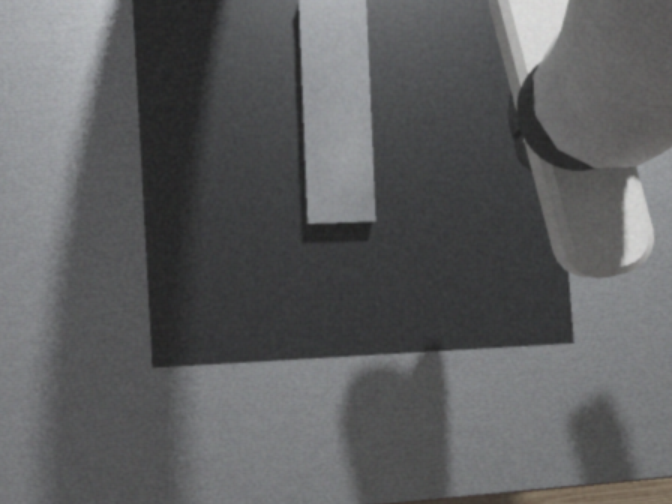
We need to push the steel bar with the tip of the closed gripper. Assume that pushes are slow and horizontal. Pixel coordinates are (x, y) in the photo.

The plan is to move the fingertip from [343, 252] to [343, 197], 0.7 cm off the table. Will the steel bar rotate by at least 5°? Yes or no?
No
